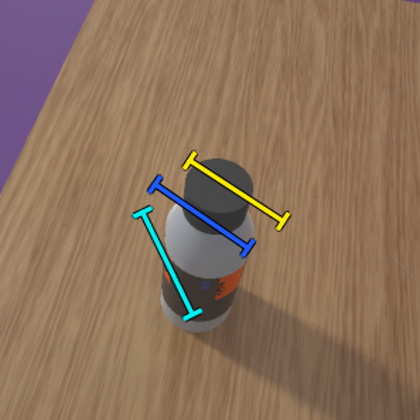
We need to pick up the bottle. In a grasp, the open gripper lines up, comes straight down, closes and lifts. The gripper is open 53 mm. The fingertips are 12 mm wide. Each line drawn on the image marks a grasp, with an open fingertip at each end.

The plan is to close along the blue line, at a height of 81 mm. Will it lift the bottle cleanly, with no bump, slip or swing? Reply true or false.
true
